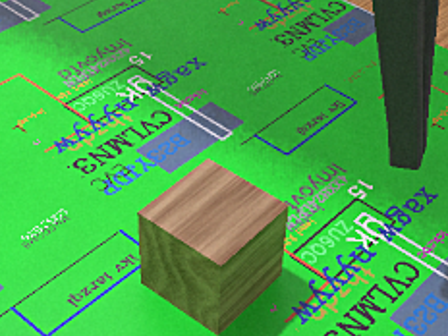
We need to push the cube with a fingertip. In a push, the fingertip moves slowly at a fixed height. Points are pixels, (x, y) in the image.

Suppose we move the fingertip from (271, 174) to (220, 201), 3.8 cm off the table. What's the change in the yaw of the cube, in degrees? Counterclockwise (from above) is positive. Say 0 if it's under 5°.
20

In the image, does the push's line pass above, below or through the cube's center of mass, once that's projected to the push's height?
Above it

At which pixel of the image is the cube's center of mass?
(212, 245)

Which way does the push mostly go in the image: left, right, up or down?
left
